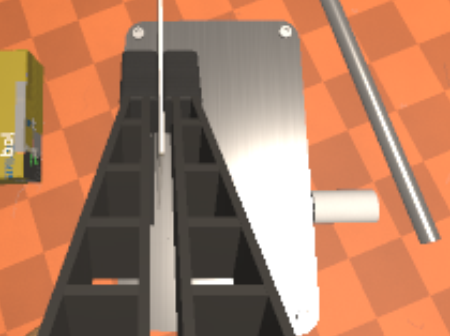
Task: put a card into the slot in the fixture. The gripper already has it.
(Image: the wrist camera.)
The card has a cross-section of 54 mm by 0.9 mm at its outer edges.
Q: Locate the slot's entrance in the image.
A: [152, 148]

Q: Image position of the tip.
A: [158, 134]

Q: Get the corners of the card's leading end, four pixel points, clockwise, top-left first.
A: [156, 70], [158, 70], [159, 205], [157, 205]

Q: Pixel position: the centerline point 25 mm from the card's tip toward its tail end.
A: [158, 115]

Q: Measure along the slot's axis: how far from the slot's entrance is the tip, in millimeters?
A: Can't tell exactly from nearly end-on: about 0 to 18 mm. A side view would settle it.

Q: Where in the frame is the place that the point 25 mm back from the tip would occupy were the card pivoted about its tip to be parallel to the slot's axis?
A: [153, 123]

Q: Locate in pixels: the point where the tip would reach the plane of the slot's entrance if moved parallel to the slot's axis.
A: [158, 136]

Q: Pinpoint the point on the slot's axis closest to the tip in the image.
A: [151, 146]

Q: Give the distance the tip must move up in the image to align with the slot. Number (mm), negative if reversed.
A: -4.5

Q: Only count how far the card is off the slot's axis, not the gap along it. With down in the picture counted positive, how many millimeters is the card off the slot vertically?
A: -4.5 mm

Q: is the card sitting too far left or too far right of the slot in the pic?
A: too far right

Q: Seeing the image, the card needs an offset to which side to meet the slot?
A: The left

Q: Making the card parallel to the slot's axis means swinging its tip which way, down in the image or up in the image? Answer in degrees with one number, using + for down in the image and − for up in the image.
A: -6.2

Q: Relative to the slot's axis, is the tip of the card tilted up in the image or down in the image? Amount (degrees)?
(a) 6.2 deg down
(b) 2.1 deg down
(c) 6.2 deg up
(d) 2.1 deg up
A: a

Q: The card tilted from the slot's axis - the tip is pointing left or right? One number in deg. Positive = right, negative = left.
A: -3.7
